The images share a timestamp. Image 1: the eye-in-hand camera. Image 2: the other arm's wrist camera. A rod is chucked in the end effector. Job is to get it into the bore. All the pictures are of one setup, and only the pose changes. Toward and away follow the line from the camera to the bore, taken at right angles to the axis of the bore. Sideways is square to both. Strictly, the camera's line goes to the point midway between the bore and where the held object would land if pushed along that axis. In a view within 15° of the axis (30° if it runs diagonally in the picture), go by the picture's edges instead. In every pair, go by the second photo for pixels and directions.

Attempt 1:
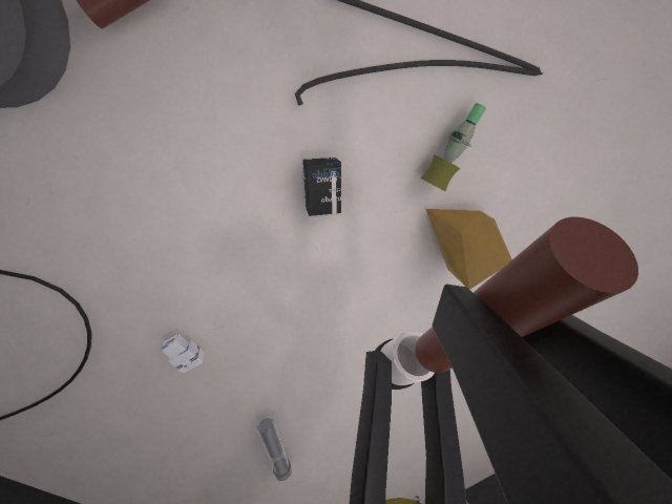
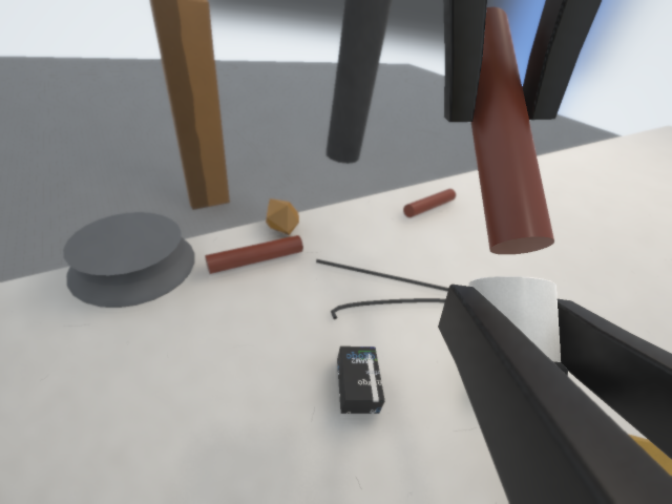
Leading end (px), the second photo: x=520, y=246
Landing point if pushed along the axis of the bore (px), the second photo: x=522, y=284

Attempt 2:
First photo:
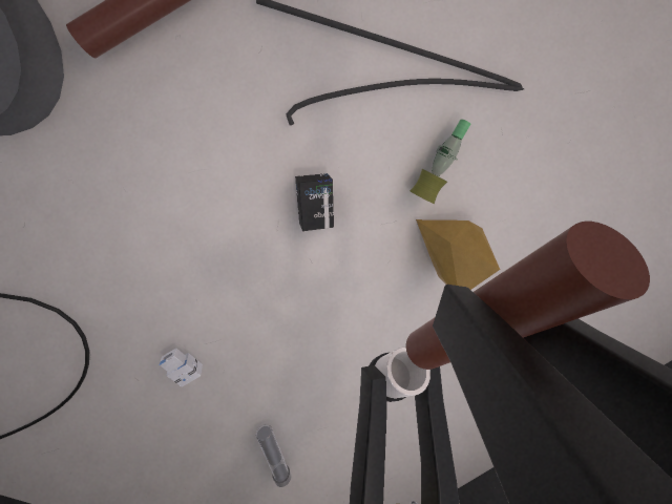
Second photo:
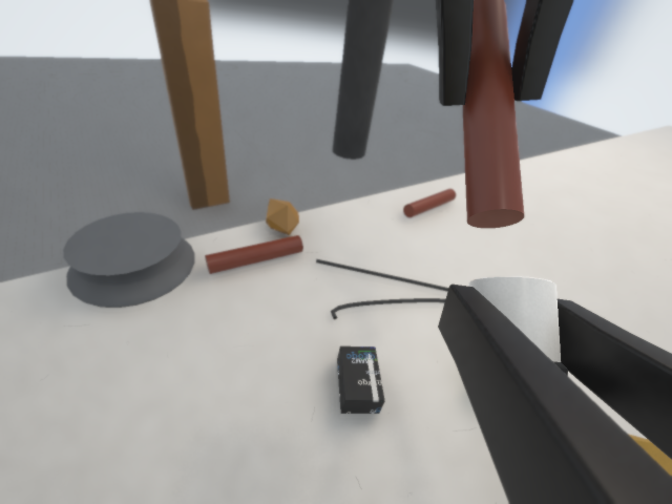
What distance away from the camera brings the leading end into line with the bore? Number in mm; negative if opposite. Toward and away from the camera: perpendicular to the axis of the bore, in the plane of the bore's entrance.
-5.2
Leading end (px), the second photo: x=494, y=219
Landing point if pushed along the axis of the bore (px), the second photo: x=495, y=286
